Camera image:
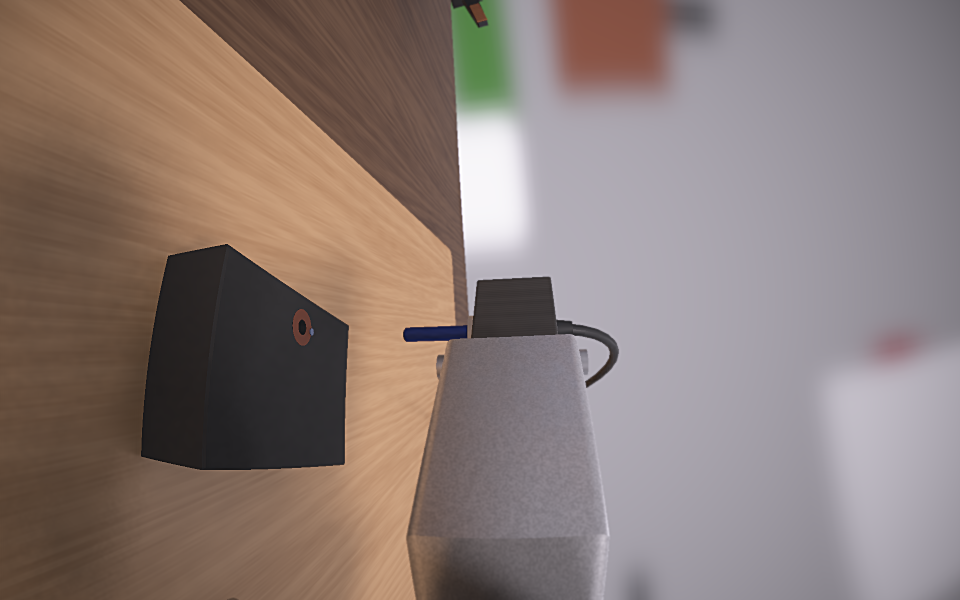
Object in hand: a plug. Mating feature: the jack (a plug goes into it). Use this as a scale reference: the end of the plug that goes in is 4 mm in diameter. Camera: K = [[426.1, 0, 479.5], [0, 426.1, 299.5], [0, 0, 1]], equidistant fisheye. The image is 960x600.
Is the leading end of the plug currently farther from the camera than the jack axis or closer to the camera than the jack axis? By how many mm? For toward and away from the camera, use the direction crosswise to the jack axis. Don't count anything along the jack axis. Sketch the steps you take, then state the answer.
Tip at [404, 334], jack at [302, 327]
Gap along the axis ≈ 28.2 mm
Pushed straight in, it lands at [314, 339]
Its miss has a component of 11.7 px farther from the camera
Scale that way ≈ 1.73 px/mm
Offset = 11.7 / 1.73 = 6.8 mm
Answer: farther, 6.8 mm
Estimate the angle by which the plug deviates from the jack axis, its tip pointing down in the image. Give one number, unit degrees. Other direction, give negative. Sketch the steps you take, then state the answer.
Tip at [404, 334]
10 mm back along its center line: [440, 333]
If it were straight, that would be at [439, 332]
The difference has a component of 0.9 px down in the image
At about 3.73 px/mm, that's 0.9 / 3.73 = 0.2 mm
Its back end leans asin(0.2 / 10) = 1° that way, so its tip points up in the image
Answer: -1
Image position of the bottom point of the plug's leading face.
[404, 339]
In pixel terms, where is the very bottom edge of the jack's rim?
[302, 335]
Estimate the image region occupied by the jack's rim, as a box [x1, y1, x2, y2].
[298, 319, 306, 335]
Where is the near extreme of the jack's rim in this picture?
[298, 327]
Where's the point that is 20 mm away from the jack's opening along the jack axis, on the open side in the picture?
[366, 323]
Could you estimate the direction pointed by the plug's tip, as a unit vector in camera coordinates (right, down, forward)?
[-0.99, 0.05, 0.11]
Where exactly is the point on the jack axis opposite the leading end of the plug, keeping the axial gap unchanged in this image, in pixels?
[395, 321]
